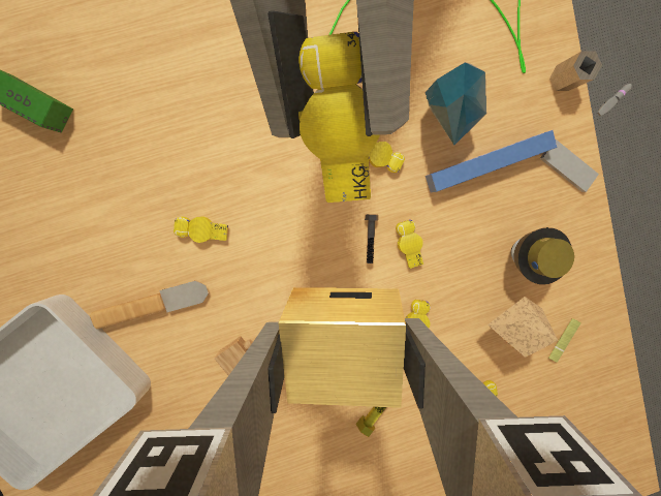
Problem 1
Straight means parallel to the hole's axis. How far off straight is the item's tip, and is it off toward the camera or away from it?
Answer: 7.1°, away from the camera
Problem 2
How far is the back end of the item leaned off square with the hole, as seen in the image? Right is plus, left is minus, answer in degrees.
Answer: -4.7°
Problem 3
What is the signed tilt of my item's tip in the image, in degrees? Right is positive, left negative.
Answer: 4.7°
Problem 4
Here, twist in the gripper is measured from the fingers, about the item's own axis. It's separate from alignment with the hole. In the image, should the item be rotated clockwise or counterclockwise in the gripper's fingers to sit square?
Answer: clockwise
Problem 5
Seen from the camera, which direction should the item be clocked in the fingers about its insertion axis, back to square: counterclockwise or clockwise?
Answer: clockwise
